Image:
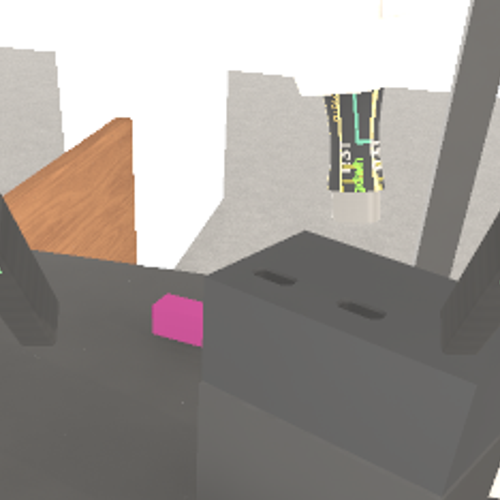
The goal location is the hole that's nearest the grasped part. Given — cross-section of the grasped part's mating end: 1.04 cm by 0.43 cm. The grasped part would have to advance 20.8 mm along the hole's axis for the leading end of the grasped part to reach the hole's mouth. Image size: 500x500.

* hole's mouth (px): [361, 308]
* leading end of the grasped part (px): [356, 220]
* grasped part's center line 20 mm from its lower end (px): [353, 111]
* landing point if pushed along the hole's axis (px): [341, 312]
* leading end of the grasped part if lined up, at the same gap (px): [377, 217]

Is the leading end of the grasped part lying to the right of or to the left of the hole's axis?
left

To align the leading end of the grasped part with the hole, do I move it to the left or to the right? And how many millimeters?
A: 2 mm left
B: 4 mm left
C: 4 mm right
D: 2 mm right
C

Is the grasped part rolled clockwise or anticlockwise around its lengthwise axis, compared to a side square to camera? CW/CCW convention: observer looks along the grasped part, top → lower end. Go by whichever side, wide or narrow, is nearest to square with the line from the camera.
clockwise

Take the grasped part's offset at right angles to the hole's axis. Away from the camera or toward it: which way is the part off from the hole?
toward

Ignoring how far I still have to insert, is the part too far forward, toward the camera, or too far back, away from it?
It's too far forward.

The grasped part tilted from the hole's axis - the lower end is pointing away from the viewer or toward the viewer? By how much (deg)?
toward, 6°

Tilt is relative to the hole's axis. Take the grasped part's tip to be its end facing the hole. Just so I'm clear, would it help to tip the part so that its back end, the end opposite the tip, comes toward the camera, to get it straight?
Yes
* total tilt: 13°
